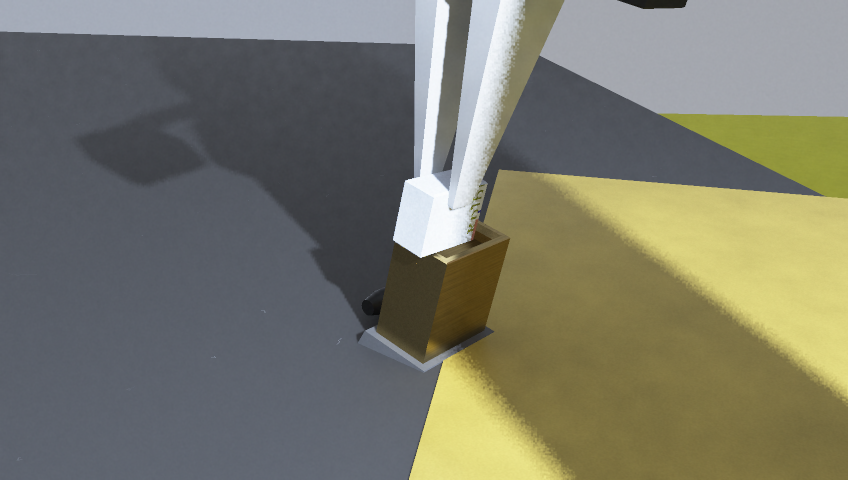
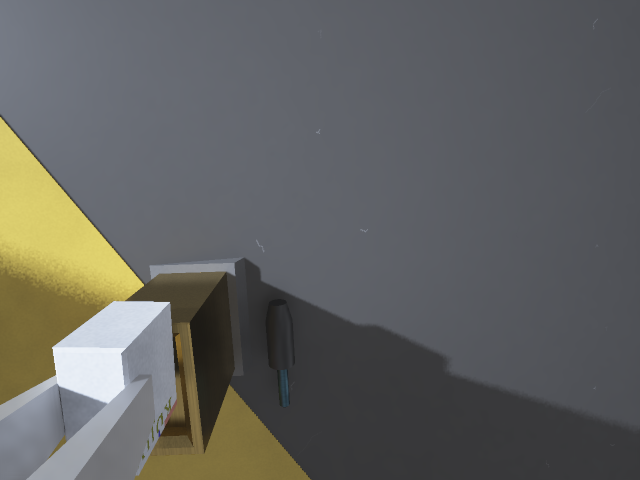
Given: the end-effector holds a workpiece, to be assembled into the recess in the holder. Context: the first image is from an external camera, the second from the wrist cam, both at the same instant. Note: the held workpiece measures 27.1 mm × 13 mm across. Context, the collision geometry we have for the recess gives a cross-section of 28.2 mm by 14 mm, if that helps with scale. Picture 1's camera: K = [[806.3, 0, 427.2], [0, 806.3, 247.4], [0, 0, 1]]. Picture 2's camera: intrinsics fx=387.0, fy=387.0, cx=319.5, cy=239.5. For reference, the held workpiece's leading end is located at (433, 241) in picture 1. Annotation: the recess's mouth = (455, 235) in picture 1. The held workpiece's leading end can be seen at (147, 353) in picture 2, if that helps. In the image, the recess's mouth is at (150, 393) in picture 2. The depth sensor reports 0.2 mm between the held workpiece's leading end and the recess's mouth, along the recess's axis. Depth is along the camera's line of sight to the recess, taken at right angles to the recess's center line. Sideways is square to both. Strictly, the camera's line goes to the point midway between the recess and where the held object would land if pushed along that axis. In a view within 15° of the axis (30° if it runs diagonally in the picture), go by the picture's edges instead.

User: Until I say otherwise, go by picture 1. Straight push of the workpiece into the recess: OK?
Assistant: No. Roll the workpiece 3 degrees anticlockwise, as seen from its rear end. Shift the workpiece 0.0068 m to the right and 0.0090 m away from the viewer. Then slide it straight in.
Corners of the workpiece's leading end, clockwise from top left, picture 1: (395, 242), (445, 226), (470, 241), (420, 258)
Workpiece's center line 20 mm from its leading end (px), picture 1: (445, 189)
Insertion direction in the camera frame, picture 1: [-0.20, 0.87, 0.46]
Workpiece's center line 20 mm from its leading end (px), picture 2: (104, 405)
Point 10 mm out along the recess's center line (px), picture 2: (132, 420)
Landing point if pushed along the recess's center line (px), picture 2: (147, 352)
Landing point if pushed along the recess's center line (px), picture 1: (433, 241)
